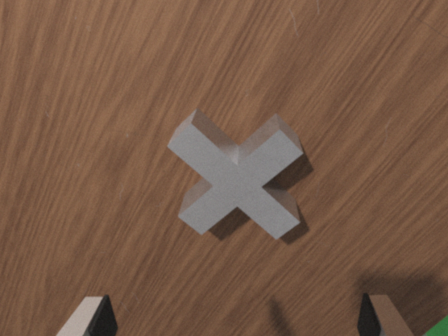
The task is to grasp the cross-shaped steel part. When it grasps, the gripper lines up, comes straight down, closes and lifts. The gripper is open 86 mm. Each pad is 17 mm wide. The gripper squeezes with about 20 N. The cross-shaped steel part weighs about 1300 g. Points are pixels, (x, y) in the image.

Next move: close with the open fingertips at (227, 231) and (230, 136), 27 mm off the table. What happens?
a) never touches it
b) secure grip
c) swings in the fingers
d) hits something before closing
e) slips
b
